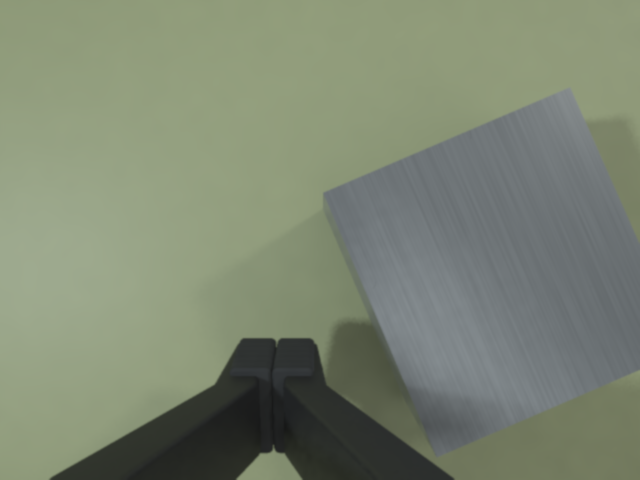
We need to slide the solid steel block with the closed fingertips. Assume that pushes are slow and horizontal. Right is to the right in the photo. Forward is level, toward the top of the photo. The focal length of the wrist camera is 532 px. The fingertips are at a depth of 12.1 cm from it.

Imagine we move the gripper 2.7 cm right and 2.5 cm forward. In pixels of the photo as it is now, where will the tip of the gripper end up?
(395, 267)

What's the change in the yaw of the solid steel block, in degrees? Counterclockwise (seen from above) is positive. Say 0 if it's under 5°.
-17
